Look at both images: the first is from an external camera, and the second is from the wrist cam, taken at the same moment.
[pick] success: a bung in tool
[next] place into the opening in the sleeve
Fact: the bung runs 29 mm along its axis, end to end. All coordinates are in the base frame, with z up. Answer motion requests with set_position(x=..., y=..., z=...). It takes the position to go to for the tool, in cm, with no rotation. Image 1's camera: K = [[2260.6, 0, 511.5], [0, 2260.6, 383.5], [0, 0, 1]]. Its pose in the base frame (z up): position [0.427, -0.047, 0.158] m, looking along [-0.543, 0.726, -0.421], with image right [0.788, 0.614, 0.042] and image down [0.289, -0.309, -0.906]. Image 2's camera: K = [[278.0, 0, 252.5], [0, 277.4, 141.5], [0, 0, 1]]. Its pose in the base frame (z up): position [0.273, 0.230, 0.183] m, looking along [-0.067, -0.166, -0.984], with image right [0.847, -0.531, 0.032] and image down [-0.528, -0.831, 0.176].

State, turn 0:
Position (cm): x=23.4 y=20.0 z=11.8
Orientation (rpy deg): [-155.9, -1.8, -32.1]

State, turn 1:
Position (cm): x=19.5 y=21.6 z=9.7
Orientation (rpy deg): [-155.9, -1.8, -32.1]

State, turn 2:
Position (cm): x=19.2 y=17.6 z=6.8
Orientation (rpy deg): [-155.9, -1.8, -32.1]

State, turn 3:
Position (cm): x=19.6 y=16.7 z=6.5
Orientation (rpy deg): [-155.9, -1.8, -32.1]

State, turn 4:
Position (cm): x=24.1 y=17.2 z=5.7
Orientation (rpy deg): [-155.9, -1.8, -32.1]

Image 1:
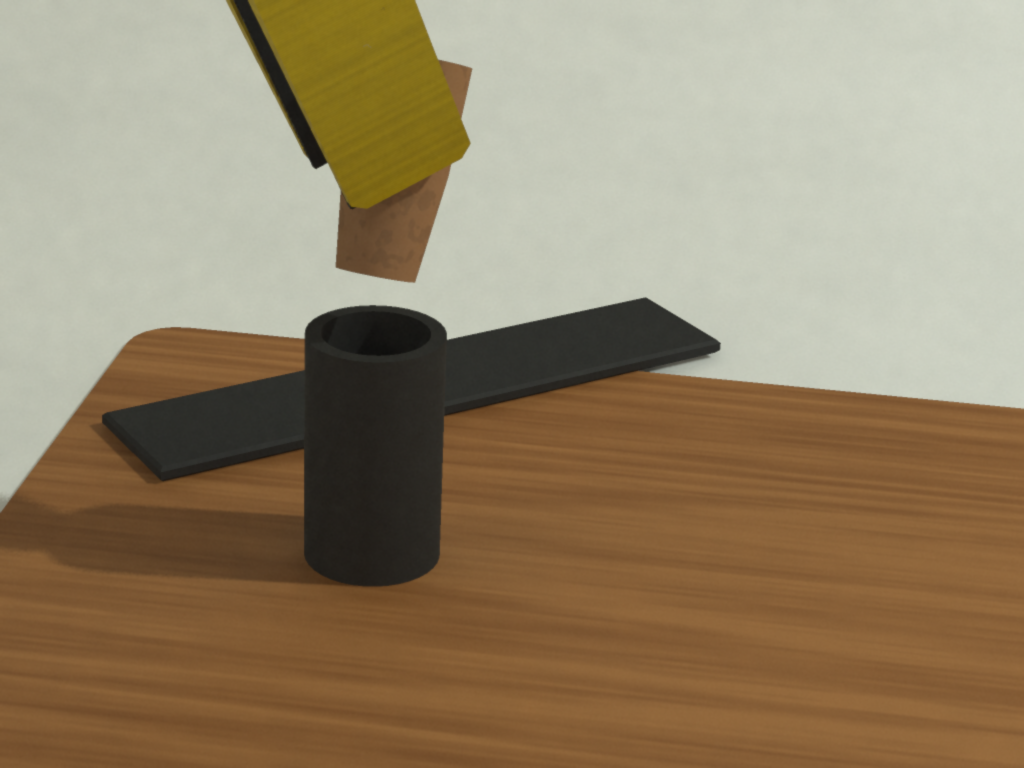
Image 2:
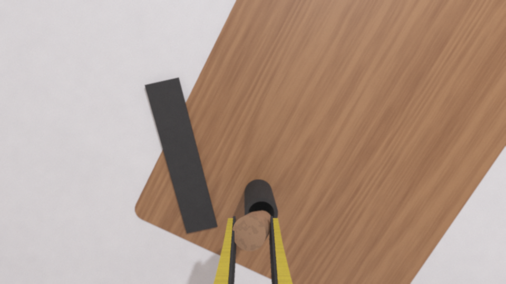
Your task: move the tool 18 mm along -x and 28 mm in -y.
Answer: set_position(x=22.3, y=14.4, z=5.7)
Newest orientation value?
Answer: [-155.9, -1.8, -32.1]
